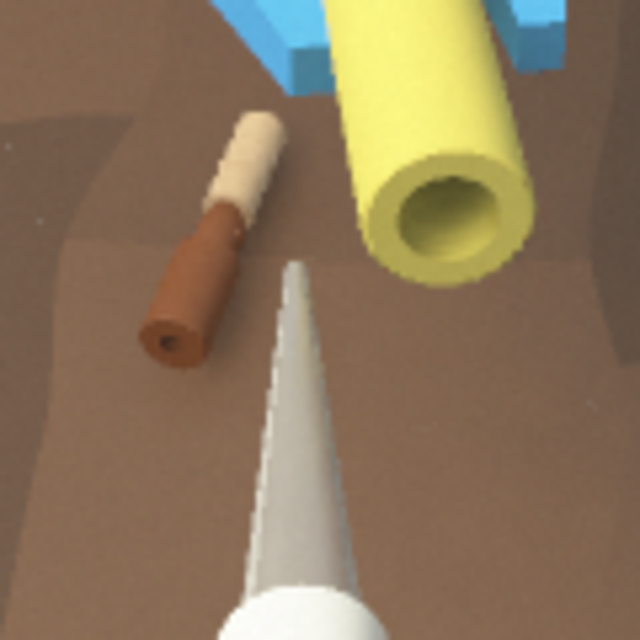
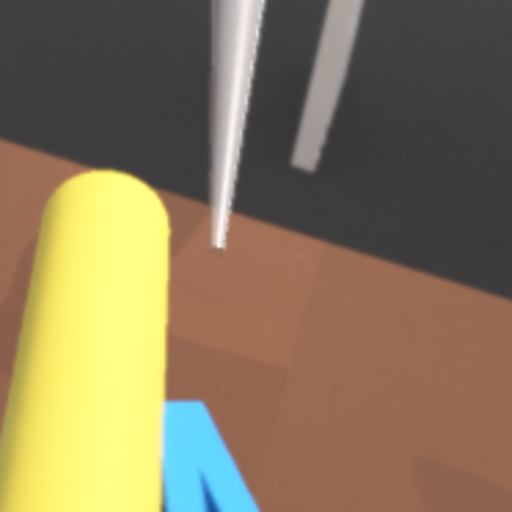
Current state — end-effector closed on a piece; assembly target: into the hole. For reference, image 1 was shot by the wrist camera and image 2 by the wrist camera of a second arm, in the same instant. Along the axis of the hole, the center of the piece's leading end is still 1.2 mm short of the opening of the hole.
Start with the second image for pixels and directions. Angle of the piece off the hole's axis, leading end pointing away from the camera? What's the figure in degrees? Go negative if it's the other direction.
13
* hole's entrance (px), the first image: (448, 219)
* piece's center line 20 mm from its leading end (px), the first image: (298, 387)
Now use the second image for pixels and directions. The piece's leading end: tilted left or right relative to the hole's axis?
left
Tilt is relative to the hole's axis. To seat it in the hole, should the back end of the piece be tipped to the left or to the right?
left
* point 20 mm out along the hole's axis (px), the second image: (115, 136)
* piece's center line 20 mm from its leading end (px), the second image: (226, 132)
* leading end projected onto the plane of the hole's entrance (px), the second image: (216, 257)
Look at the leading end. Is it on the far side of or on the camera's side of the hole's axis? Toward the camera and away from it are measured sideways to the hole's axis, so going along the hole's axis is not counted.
far side
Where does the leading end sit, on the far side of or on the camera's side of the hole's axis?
far side
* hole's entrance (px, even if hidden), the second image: (105, 225)
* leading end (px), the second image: (215, 251)
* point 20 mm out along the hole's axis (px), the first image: (484, 380)
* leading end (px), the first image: (296, 270)
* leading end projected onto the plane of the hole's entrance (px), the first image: (295, 261)
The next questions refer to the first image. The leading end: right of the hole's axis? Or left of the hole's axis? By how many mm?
12.9 mm left
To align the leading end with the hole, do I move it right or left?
right
